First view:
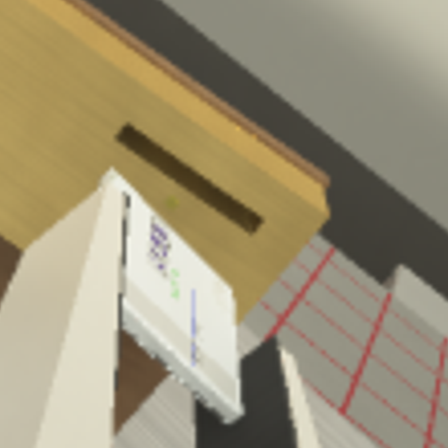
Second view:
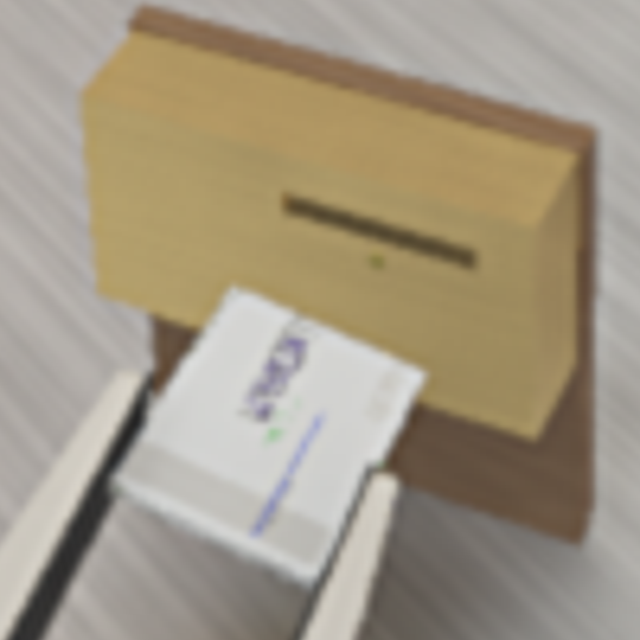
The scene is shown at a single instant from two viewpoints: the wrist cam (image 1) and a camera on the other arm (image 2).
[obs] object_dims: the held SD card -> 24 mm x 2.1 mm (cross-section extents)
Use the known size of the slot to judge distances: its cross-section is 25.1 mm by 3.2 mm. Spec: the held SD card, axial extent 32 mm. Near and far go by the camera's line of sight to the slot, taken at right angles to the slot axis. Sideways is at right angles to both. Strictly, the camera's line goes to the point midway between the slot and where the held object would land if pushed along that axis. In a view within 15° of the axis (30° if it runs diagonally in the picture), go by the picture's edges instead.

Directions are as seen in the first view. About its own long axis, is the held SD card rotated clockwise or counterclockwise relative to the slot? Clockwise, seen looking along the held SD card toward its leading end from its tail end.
clockwise
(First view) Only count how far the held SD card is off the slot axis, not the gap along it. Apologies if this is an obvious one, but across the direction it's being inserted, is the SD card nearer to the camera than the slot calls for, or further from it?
further
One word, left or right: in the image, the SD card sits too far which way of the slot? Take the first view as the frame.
left
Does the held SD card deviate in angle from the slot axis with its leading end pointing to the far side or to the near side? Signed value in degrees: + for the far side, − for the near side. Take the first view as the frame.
-1
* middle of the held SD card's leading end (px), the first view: (167, 235)
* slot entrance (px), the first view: (190, 179)
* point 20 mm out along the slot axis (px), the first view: (184, 230)
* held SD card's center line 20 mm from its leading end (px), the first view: (163, 302)
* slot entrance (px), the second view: (377, 231)
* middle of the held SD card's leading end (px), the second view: (326, 334)
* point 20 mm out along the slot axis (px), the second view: (304, 341)
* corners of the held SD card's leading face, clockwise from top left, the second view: (233, 284), (424, 371), (421, 384), (230, 297)
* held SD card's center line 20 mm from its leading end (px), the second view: (256, 456)
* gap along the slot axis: 14.1 mm
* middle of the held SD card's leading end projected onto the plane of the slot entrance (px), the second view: (376, 256)
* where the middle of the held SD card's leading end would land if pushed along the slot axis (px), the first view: (173, 199)
